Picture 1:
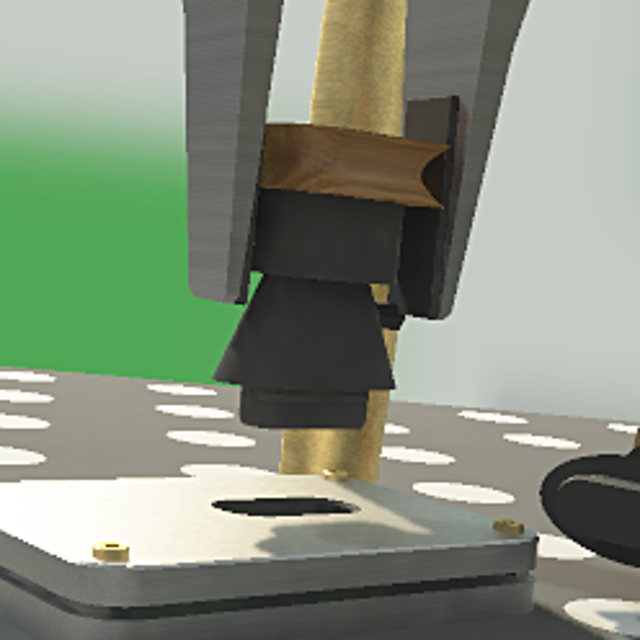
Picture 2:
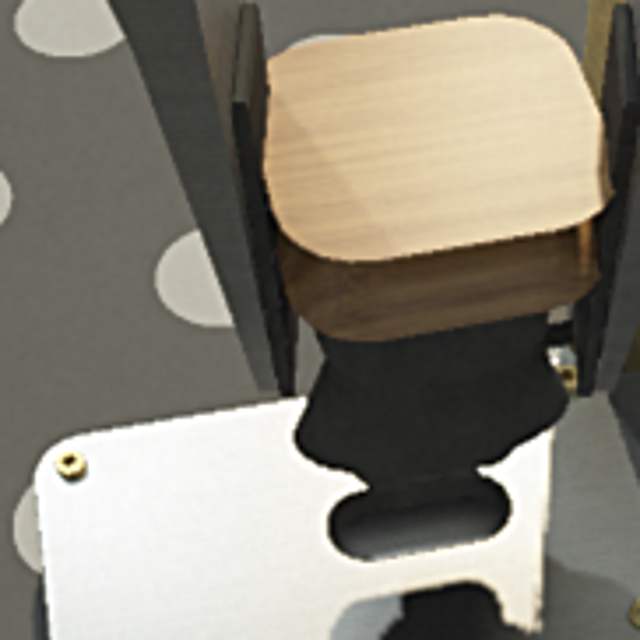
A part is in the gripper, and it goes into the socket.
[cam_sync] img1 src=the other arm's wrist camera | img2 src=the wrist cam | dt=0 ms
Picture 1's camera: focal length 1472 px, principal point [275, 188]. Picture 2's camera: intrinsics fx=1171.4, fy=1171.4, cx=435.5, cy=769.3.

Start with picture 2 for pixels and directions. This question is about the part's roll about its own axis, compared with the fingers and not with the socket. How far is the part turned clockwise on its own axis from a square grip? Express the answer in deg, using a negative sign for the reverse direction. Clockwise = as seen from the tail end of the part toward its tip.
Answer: -13

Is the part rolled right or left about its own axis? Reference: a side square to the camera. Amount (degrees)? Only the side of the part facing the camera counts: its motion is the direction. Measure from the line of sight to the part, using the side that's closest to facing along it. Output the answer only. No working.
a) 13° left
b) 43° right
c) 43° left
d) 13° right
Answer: d

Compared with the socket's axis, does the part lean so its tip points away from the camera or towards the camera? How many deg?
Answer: 0°

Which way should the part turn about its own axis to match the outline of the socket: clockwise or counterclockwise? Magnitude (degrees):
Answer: clockwise, 1°

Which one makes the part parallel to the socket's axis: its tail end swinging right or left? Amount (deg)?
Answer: 0°

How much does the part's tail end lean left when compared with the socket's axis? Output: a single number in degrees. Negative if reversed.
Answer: 0
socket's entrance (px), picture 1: [287, 506]
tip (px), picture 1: [302, 425]
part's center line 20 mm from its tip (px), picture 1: [315, 298]
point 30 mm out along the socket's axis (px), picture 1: [307, 313]
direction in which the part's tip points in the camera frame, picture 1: [-0.10, 0.99, -0.03]
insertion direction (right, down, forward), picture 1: [-0.10, 0.99, -0.03]
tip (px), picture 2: [431, 451]
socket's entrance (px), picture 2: [419, 515]
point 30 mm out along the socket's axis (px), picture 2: [416, 357]
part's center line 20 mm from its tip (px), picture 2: [431, 335]
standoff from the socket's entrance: 12.5 mm
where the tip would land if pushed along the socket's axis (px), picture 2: [432, 510]
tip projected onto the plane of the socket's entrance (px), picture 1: [294, 505]

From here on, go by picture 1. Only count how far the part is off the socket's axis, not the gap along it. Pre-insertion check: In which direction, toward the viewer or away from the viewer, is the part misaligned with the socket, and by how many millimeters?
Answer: Away from the viewer, 1.6 mm

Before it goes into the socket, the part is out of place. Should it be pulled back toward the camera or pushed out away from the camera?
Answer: Pulled back
